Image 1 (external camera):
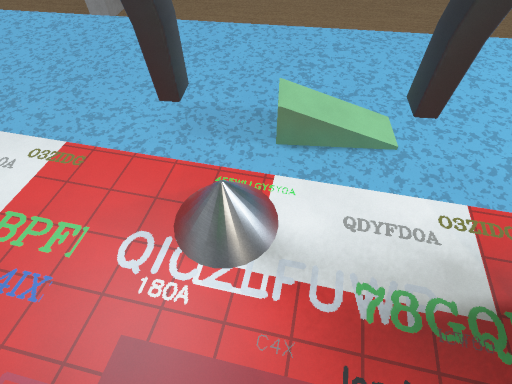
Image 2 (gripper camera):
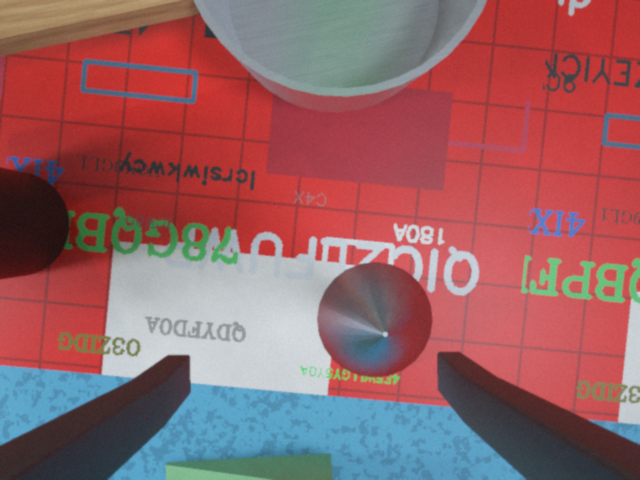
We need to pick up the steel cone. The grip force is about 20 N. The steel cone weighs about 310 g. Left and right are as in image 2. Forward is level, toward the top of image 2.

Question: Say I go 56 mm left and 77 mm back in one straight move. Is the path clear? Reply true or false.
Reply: true
